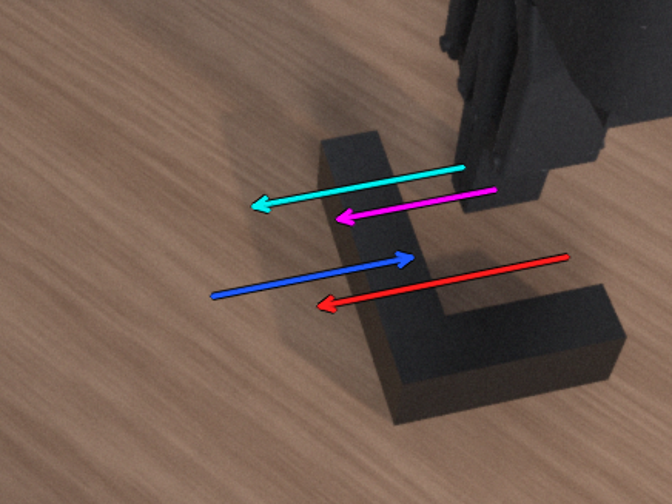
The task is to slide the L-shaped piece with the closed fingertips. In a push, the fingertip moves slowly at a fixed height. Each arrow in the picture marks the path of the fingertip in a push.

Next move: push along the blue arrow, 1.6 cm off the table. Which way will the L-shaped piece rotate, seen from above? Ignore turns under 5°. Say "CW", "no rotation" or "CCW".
CW
